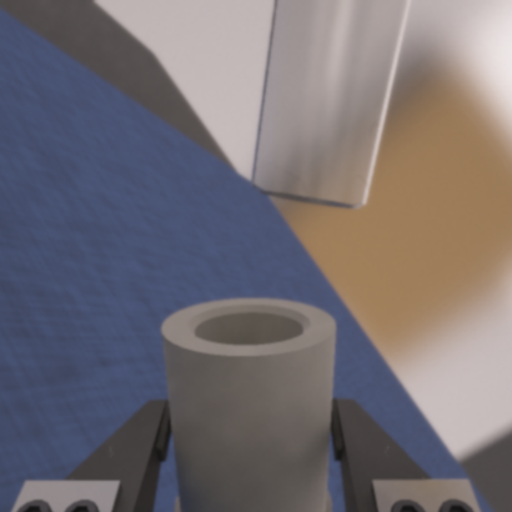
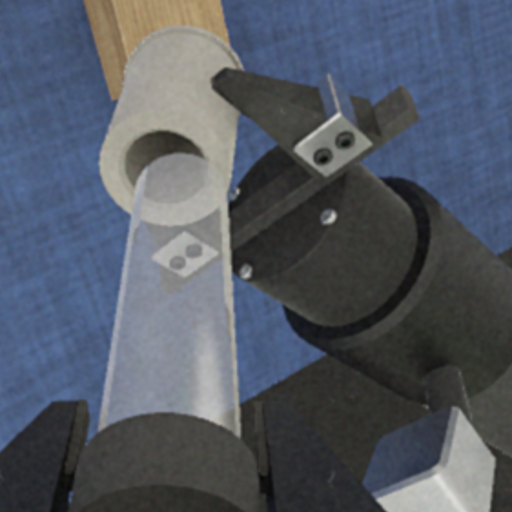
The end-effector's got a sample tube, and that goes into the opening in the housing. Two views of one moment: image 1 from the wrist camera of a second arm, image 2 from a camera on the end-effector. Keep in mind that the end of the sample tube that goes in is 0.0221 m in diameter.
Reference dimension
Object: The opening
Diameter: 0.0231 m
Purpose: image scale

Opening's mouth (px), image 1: [248, 322]
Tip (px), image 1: [307, 199]
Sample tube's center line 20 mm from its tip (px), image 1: [327, 79]
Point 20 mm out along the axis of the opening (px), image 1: [246, 223]
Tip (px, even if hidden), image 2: [181, 195]
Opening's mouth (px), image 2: [165, 171]
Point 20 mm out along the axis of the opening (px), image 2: [155, 214]
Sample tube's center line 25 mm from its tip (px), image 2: [178, 248]
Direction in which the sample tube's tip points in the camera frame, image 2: [0.01, -0.63, 0.77]
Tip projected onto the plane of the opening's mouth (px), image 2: [191, 142]
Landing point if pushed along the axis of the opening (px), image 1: [303, 320]
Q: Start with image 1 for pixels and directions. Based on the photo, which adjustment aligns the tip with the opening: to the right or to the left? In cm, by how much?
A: Left, 1.16 cm
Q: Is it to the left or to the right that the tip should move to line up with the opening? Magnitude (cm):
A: Left, 1.16 cm
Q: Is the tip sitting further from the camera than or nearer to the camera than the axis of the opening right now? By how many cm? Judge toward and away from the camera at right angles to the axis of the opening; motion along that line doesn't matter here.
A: Further, 0.15 cm
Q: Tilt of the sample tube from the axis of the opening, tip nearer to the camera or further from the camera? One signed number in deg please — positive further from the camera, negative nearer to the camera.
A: -2
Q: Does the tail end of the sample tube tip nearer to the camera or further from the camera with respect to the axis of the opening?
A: Further
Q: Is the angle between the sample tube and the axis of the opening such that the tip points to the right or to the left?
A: Left
